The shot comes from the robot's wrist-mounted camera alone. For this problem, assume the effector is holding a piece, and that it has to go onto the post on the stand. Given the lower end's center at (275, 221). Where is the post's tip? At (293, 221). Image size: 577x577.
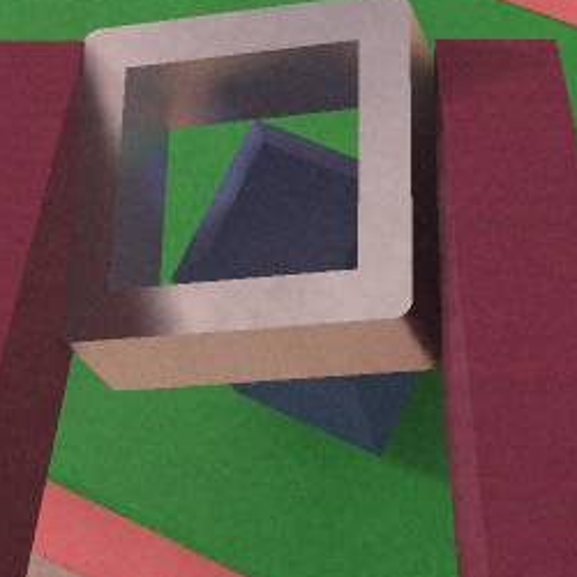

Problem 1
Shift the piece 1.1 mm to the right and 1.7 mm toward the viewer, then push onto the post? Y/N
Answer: No. That move goes the wrong way. Tilt the piece's top 6° to the right and 7° toward the viewer, pivoting on its lower end. Turn it 25° clockwise, as seen from its top. Move the piece 1.1 mm to the right and 1.7 mm away from the viewer. Then guide it straight on.
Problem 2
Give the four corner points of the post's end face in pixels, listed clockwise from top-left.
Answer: (263, 142), (380, 189), (324, 304), (206, 254)
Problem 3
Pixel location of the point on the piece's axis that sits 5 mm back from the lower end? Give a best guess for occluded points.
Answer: (252, 187)
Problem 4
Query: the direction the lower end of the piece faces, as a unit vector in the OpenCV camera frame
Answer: [0.31, 0.50, 0.81]
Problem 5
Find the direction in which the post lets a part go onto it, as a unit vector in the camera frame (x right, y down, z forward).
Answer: [0.17, 0.44, 0.88]
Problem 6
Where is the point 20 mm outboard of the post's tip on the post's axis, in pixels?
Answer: (247, 93)
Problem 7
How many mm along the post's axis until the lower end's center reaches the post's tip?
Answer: 5.1 mm
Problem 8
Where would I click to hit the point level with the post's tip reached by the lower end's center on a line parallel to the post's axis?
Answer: (286, 250)
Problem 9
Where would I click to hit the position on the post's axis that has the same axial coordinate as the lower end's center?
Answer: (282, 192)
